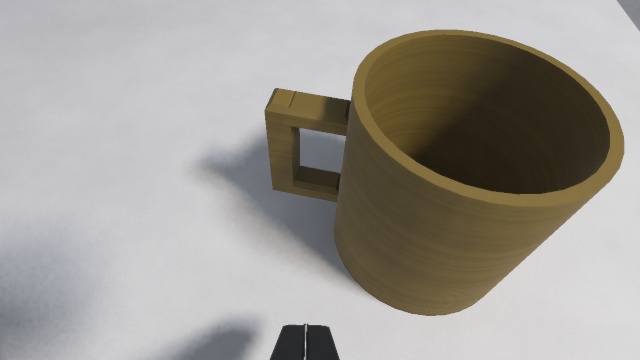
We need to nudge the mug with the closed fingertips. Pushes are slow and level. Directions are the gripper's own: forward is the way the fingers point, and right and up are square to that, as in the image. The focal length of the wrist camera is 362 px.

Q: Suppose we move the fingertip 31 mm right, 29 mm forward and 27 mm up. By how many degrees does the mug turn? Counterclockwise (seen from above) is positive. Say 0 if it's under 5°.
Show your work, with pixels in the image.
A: The push goes from (305, 330) to (396, 216).
In the image, it goes mostly up.
The center of mass is at (421, 187). Projected to the push's height, it's at (422, 183).
The push's line passes through the center of mass.
Pushing up, through the center of mass, slides it with almost no turn.
Answer: 0
